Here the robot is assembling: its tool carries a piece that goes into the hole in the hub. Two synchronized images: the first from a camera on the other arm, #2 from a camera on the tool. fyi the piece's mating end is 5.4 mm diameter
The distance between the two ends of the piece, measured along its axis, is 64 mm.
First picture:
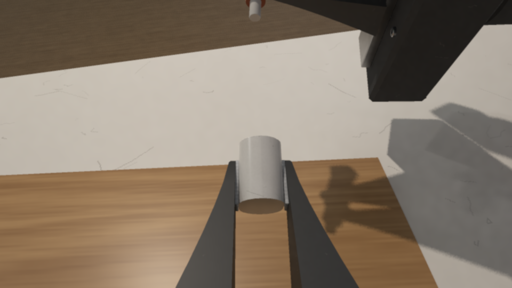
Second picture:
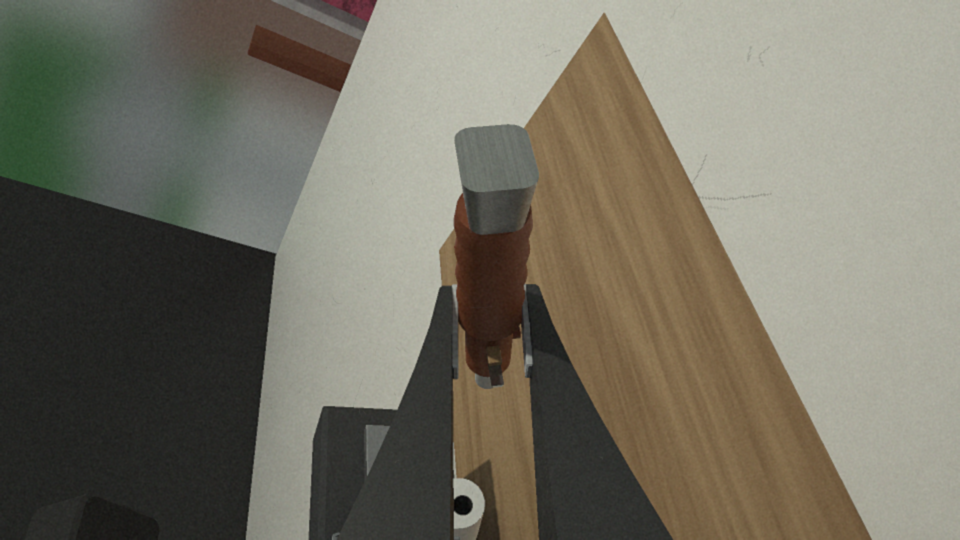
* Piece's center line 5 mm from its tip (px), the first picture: [255, 9]
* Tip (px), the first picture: [254, 17]
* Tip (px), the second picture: [487, 378]
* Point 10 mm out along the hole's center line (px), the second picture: [465, 491]
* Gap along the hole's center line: 68.6 mm
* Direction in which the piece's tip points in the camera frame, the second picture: [0.00, 0.61, 0.79]
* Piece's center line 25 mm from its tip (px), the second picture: [489, 314]
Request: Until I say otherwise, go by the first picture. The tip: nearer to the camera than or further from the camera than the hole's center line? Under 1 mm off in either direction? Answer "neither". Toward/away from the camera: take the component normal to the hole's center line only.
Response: neither
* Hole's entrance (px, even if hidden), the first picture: [261, 151]
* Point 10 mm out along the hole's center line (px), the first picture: [261, 128]
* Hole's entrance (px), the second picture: [462, 505]
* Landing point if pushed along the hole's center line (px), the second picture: [463, 500]
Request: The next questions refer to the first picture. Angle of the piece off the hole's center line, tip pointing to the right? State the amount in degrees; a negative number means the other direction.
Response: -3
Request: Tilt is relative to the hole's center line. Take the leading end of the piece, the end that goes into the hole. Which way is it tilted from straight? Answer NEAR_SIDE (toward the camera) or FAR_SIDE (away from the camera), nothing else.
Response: FAR_SIDE
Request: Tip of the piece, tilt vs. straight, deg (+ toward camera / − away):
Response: -5°
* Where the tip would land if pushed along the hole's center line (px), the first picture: [258, 152]
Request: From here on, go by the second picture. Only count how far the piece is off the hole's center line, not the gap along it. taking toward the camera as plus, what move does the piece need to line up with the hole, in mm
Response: +1.4 mm
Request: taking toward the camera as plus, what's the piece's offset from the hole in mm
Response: -1.4 mm
